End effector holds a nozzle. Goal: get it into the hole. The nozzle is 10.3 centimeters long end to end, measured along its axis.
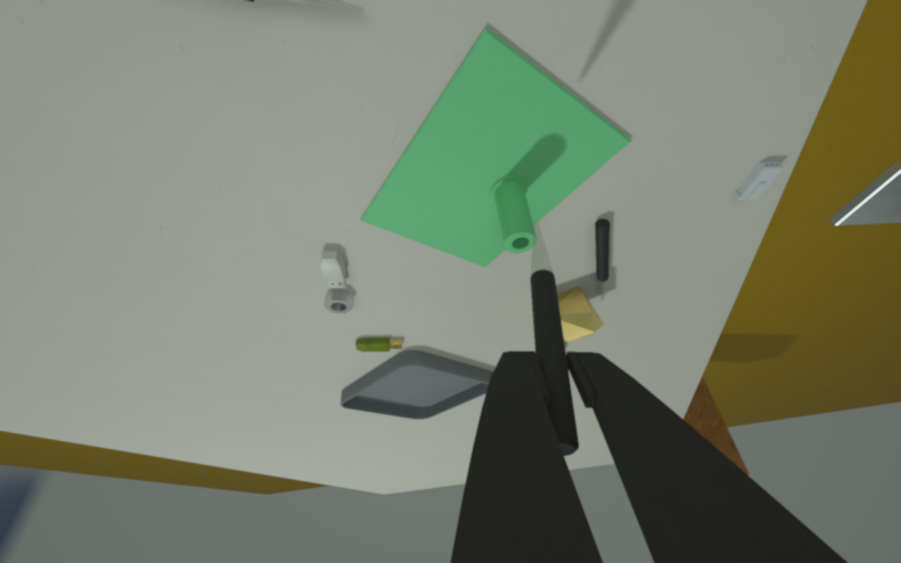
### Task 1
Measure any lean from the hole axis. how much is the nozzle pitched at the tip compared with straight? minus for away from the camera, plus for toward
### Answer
-15°
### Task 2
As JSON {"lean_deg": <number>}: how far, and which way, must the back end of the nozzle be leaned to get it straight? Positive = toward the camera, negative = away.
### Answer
{"lean_deg": -15}
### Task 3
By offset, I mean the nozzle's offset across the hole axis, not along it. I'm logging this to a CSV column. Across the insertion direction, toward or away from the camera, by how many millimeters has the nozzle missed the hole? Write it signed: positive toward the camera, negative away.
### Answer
23
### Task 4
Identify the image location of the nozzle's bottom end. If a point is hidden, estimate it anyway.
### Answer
[536, 222]
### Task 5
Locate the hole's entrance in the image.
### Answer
[520, 243]
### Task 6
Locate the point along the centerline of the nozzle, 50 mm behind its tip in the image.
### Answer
[544, 300]
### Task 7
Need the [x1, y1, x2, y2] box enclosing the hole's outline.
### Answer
[511, 237, 529, 249]
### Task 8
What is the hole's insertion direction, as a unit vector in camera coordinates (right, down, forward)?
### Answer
[-0.07, -0.81, 0.58]
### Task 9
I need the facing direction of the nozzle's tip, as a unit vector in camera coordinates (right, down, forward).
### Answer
[0.11, -0.67, 0.74]
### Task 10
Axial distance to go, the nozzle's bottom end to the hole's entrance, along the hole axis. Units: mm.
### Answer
9 mm
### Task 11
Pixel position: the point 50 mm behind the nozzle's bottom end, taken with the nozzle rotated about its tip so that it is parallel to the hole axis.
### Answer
[563, 318]
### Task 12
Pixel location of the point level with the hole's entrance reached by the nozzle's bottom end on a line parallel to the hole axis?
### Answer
[532, 208]
